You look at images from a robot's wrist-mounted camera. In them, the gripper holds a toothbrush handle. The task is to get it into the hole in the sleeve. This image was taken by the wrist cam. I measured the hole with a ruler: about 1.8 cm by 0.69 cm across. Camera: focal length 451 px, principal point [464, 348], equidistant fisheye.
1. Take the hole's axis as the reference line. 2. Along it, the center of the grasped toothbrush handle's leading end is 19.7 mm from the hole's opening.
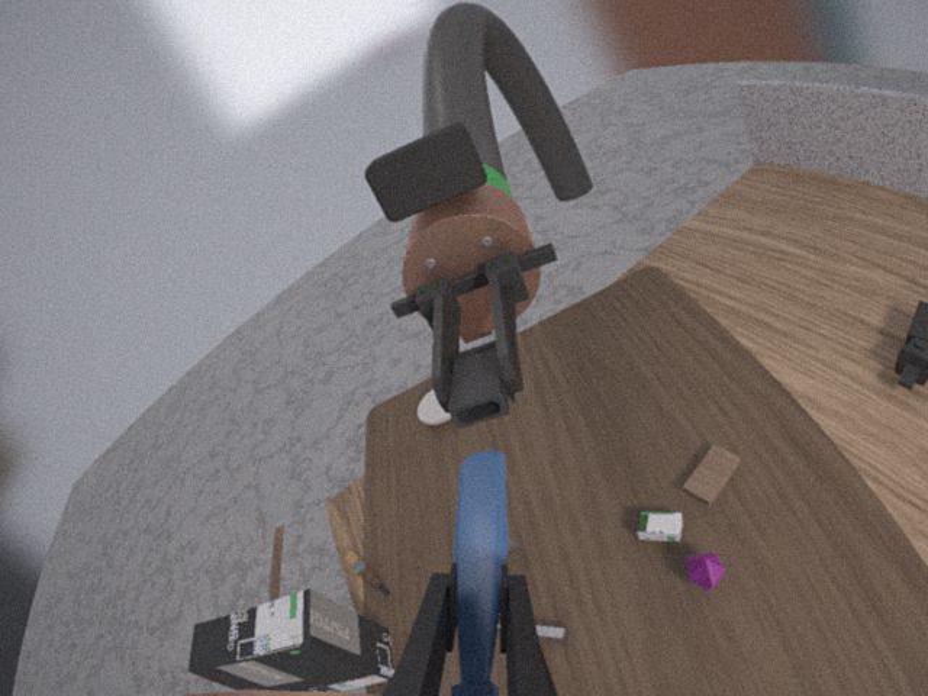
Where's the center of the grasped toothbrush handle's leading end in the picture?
[482, 454]
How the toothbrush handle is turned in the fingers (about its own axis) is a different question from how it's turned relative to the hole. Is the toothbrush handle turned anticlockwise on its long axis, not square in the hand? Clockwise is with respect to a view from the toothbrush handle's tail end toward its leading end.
Yes
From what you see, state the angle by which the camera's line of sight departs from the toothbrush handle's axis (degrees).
44
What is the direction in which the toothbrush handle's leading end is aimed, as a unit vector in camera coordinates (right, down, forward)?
[0.05, -0.51, 0.86]
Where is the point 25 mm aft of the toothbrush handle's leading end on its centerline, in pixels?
[481, 507]
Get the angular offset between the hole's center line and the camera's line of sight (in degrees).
39
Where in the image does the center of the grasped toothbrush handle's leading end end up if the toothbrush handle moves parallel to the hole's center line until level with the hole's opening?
[483, 420]
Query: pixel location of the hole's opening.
[478, 412]
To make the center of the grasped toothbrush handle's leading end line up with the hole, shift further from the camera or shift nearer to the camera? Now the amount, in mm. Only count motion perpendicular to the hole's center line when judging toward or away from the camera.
4.4 mm nearer
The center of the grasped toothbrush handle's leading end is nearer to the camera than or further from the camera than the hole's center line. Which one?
Further
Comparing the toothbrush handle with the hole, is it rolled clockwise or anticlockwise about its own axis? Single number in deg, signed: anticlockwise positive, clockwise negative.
-2
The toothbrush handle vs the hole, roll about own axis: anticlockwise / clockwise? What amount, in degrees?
2° clockwise
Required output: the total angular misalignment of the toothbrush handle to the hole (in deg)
0
